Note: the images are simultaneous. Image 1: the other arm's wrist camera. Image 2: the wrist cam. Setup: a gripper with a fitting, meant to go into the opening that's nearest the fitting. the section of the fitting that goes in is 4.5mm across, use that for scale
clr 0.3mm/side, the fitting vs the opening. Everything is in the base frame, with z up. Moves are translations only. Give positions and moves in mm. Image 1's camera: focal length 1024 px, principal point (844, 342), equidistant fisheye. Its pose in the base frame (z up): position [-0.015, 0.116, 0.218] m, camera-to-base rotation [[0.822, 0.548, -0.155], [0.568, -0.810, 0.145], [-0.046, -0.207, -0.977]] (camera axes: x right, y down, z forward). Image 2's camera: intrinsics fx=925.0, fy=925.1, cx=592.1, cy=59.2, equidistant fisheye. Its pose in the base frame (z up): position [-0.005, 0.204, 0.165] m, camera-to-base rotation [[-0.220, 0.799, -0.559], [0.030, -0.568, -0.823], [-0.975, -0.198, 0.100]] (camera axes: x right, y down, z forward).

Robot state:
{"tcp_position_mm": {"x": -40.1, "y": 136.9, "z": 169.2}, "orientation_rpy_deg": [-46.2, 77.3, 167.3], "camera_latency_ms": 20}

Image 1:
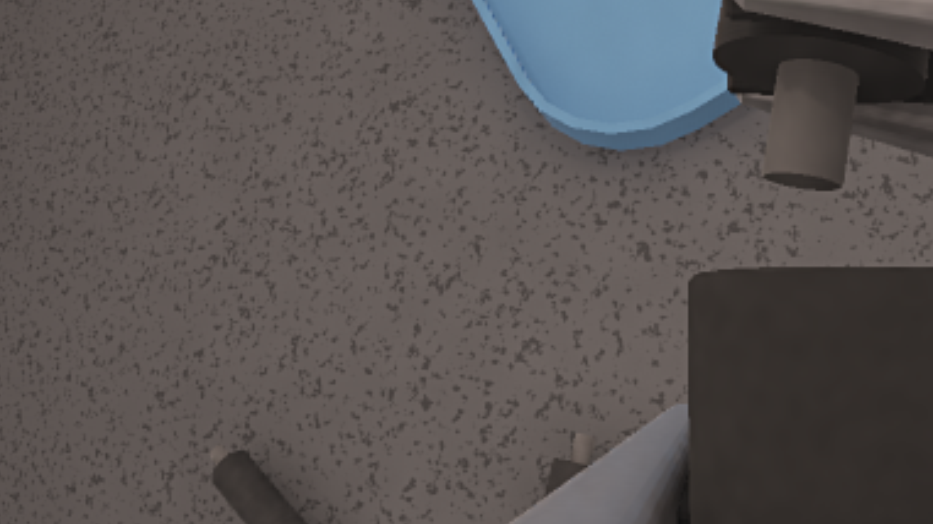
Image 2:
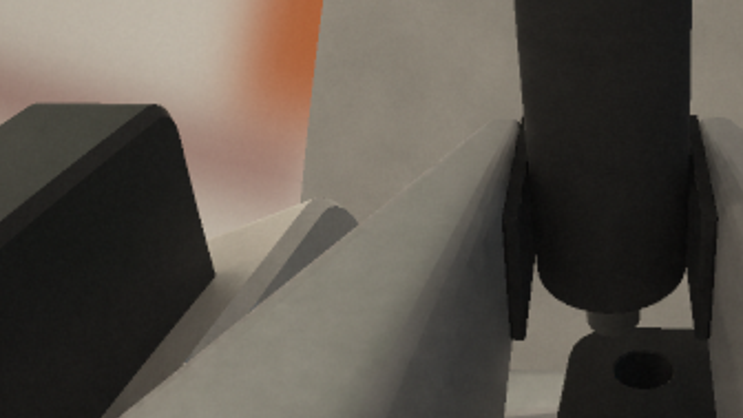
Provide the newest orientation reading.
[-46.2, 77.3, 167.3]

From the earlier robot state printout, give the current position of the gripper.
{"x": -40.1, "y": 136.9, "z": 169.2}

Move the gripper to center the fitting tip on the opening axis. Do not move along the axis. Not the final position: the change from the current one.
{"x": -0.2, "y": 0.4, "z": -2.6}
